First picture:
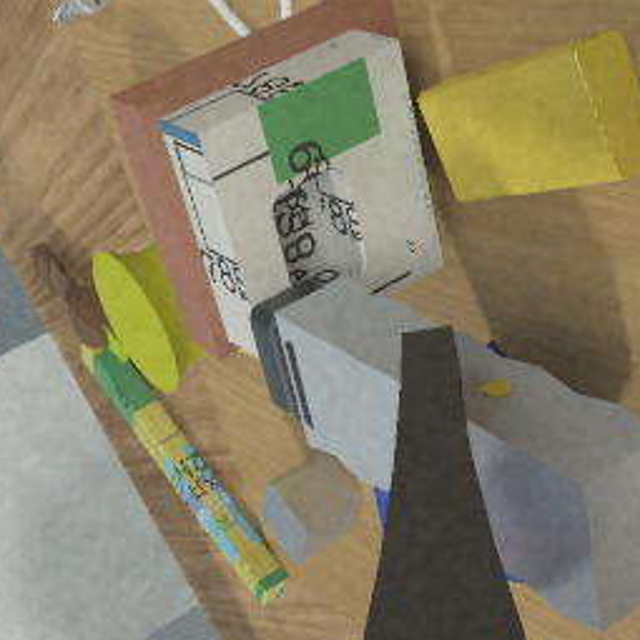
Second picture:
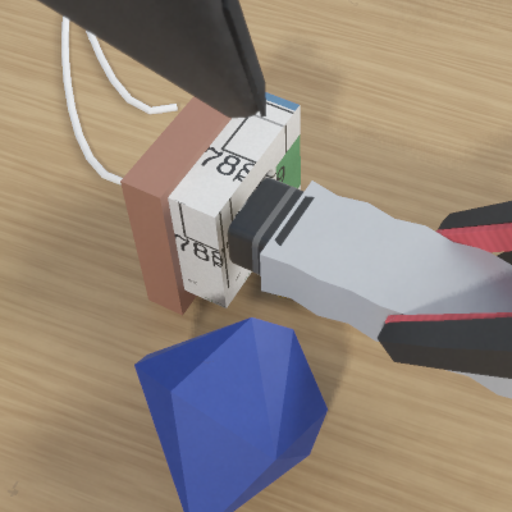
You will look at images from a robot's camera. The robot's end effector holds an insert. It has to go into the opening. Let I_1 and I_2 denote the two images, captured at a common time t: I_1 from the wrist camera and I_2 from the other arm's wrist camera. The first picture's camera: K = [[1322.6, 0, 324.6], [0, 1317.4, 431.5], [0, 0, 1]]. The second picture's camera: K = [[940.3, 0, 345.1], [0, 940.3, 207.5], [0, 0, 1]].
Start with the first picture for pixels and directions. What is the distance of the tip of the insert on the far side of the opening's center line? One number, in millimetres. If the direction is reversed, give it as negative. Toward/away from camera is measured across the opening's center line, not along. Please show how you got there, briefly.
The first picture: tip at (292, 341), opening at (321, 238)
The second picture: tip at (248, 218), opening at (253, 211)
Let g be the gap along the axis, d the offset away from the first picture's camera, and s the offset downward in the first picture
s ≈ 17.8 mm
In the first picture it looks 2.7 mm out along the axis: 0.61 g + 0.79 d - 0.05 s = 2.7
In the second picture it looks -0.4 mm out along the axis: 0.94 g + 0.04 d - 0.34 s = -0.4
Solving: g = 6.0 mm, d = -0.1 mm
=> -0.1
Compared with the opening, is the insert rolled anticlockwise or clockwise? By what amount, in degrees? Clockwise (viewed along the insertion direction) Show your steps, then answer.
Across its tip, its midline runs from (259, 358) to (324, 324)
Matched to the opening, that would run from (259, 359) to (324, 323)
So it's rolled about 2° clockwise
=> 2° clockwise
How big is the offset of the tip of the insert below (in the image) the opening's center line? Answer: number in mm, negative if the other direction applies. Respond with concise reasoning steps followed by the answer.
Tip at (292, 341), opening at (321, 238)
Gap along the axis ≈ 6.0 mm
Pushed straight in, it lands at (273, 330)
Its miss has a component of 104.3 px toward the bottom of the picture
Scale that way ≈ 5.86 px/mm
Offset = 104.3 / 5.86 = 17.8 mm
=> 17.8
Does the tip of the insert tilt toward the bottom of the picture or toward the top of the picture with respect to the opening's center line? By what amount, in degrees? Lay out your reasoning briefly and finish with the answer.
Tip at (292, 341)
50 mm back along its center line: (485, 452)
If it were straight, that would be at (485, 452)
The difference has a component of 0.0 px toward the top of the picture
At about 7.14 px/mm, that's 0.0 / 7.14 = 0.0 mm
Its tail end leans asin(0.0 / 50) = 0° that way
=> 0°
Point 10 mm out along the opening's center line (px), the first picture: (354, 253)
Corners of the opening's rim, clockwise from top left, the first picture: (270, 201), (342, 165), (367, 272), (300, 308)
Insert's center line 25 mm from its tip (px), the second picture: (340, 257)
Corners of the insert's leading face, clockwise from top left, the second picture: (267, 174), (268, 210), (229, 263), (226, 228)
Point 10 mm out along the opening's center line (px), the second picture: (287, 225)
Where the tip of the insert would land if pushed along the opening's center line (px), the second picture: (227, 209)
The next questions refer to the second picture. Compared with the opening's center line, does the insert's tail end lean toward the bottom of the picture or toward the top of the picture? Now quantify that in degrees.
0°
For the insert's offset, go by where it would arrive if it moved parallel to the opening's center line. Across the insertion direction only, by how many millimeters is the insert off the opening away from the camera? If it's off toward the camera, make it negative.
-17.7 mm
